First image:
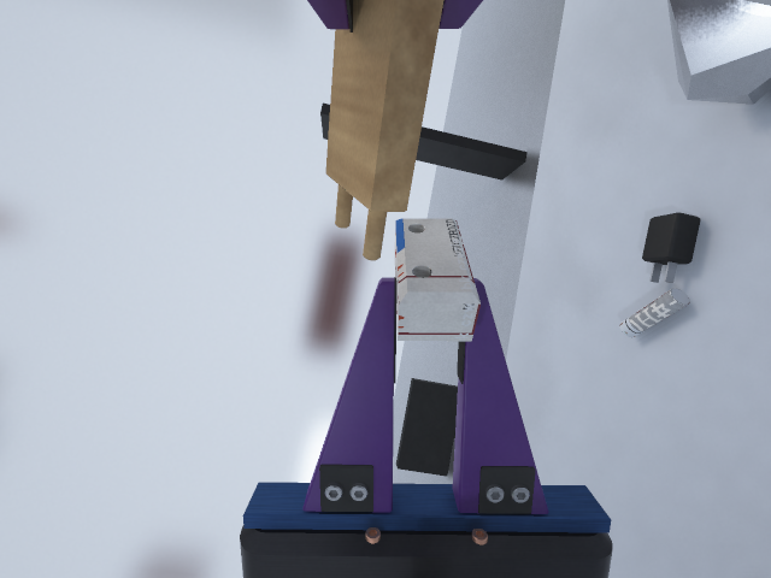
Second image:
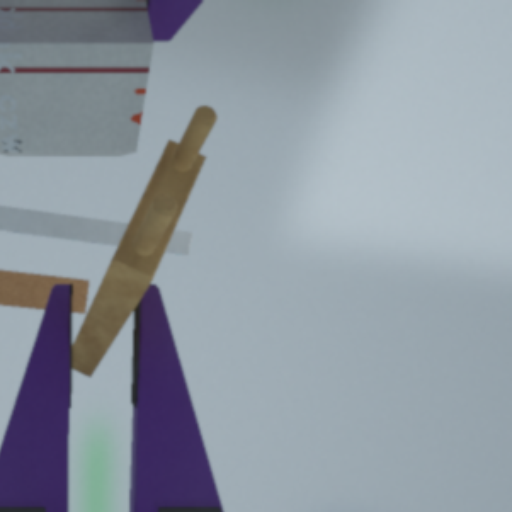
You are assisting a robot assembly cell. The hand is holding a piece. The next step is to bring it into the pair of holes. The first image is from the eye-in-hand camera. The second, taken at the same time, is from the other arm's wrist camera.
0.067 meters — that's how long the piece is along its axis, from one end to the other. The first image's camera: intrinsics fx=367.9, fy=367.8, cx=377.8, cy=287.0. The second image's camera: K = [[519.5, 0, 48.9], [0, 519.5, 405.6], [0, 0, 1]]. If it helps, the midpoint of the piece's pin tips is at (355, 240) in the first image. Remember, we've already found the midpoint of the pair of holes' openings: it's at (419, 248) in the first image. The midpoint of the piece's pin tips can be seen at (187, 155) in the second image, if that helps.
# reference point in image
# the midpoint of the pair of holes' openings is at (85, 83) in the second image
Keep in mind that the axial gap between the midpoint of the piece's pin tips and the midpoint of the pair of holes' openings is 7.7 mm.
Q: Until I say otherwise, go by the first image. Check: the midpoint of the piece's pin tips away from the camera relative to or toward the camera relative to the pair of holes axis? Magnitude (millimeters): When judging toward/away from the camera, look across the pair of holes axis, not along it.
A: Toward, 8.2 mm
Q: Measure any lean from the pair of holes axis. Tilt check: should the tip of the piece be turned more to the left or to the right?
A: right
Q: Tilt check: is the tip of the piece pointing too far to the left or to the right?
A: left
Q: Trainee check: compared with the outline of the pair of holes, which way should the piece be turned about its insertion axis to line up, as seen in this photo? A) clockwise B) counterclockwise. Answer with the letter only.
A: A
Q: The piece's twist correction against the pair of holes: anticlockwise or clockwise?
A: The twist correction is clockwise.
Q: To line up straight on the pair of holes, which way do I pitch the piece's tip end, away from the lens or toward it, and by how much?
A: Away from the lens, 13.3°
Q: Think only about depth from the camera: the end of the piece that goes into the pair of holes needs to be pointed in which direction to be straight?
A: Away from the camera
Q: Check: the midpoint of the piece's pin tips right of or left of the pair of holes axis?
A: Left
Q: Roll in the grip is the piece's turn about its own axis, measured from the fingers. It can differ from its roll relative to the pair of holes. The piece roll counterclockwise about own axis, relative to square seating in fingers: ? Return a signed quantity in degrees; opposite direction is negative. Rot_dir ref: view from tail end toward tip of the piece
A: 24.2
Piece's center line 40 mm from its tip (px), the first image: (375, 61)
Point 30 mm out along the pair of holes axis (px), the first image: (428, 142)
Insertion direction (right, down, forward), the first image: [0.00, 0.76, 0.65]
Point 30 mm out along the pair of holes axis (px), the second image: (76, 227)
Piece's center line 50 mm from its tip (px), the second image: (113, 297)
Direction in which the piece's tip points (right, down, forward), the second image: [0.14, -0.28, -0.95]
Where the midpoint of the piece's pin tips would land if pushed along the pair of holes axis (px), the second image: (199, 111)
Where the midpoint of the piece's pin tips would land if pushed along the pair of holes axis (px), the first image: (356, 264)
